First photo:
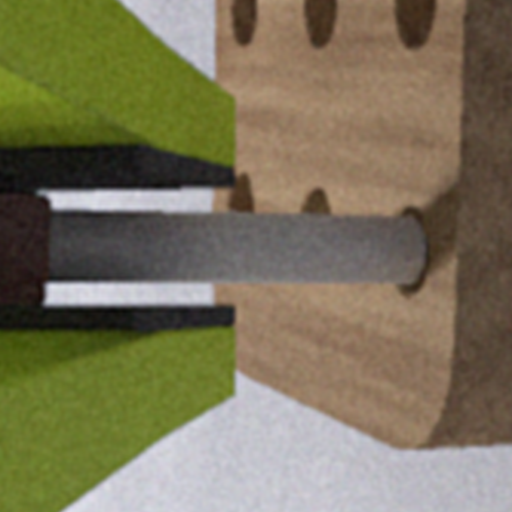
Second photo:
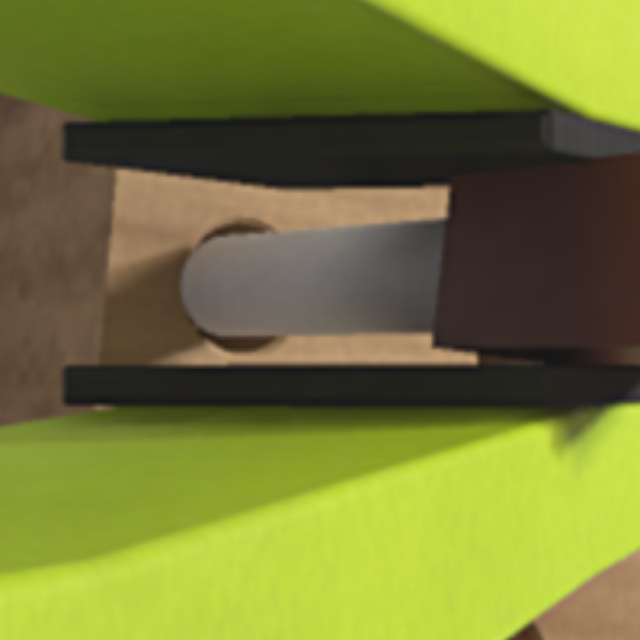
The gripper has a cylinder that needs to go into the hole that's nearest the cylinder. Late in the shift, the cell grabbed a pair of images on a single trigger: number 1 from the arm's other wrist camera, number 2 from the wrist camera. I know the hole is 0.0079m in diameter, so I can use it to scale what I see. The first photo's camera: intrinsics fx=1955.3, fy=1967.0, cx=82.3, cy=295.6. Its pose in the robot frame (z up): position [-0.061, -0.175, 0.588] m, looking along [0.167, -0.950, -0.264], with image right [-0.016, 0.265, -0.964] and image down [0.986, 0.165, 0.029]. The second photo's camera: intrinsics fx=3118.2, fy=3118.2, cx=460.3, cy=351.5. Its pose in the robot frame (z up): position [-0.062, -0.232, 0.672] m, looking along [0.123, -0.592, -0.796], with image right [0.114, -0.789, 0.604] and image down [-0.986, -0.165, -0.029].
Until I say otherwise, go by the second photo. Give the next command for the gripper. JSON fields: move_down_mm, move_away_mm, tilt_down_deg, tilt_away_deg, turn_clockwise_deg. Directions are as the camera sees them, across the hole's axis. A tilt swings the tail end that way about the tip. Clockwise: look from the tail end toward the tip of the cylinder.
{"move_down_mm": 0.2, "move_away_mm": 1.7, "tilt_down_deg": -1, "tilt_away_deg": 10, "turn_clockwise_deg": 0}

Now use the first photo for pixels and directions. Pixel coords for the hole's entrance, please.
(408, 249)

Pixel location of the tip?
(410, 249)

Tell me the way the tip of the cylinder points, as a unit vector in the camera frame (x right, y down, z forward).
[0.90, 0.00, 0.43]

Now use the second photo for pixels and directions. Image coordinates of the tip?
(224, 286)

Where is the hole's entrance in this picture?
(243, 288)

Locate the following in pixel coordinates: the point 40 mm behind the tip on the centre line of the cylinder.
(548, 271)

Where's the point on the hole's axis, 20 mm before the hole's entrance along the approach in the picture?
(442, 271)

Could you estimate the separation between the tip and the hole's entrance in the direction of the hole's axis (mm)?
0.6 mm

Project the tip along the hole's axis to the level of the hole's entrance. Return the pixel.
(219, 287)

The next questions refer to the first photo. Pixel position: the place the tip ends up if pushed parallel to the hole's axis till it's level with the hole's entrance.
(416, 249)

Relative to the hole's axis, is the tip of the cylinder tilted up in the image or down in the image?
down

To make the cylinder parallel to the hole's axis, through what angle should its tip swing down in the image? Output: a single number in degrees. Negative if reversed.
-2
